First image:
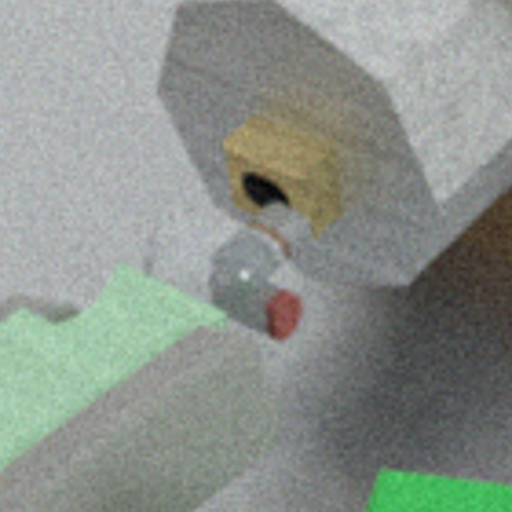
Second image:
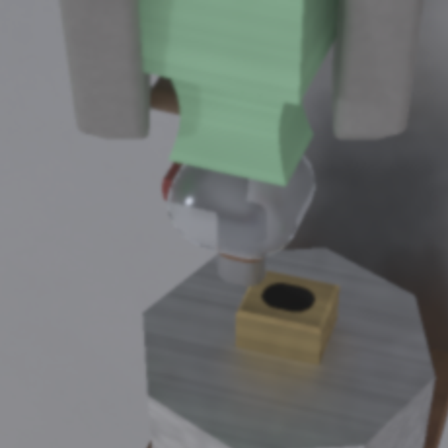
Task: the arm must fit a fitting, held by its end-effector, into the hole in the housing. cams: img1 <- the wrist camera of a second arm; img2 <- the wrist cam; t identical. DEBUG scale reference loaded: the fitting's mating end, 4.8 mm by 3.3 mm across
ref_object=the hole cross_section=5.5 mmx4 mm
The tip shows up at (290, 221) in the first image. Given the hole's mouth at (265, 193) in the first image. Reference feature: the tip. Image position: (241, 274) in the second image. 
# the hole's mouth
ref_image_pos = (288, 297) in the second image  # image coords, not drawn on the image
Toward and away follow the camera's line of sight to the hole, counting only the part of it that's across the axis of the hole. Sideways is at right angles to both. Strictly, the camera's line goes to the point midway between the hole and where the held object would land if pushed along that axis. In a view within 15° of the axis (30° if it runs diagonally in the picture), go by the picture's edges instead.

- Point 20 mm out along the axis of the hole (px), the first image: (112, 327)
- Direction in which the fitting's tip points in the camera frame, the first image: [0.55, -0.61, 0.58]
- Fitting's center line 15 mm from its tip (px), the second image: (241, 146)
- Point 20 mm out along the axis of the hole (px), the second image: (294, 126)
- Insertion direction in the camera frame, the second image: [0.00, 0.61, 0.79]
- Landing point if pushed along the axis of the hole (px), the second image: (241, 292)
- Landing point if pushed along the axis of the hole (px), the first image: (307, 205)

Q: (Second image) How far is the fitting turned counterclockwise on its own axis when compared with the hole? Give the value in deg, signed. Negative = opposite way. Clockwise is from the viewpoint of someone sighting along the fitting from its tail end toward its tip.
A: -2

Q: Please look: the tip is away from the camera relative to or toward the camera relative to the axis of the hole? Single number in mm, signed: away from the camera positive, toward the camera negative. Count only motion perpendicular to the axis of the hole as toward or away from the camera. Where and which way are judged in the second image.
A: 0.7

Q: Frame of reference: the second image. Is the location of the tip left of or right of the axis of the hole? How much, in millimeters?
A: Left, 4.7 mm

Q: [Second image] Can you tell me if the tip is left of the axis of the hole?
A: Yes

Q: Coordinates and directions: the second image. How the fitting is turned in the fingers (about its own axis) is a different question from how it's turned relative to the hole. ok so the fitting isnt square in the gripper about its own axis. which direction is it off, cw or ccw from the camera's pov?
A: cw

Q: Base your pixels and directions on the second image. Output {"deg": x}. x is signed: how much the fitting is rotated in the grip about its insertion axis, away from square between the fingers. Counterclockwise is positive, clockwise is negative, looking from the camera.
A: {"deg": -20}
